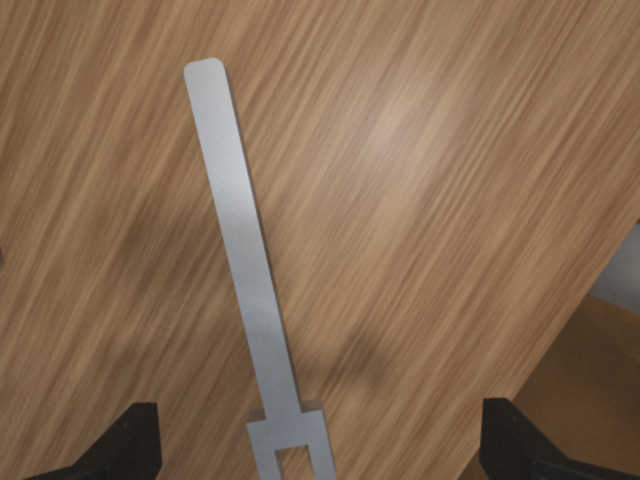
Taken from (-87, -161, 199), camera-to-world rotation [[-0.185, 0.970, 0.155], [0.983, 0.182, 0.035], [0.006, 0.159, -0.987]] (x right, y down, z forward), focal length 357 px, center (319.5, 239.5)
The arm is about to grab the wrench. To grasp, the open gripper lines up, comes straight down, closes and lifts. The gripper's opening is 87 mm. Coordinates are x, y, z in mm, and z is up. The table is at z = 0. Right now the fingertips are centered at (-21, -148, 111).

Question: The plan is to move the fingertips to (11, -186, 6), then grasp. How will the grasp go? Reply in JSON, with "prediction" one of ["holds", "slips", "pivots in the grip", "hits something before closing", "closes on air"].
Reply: {"prediction": "holds"}

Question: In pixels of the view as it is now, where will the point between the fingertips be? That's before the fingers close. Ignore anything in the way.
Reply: (243, 344)
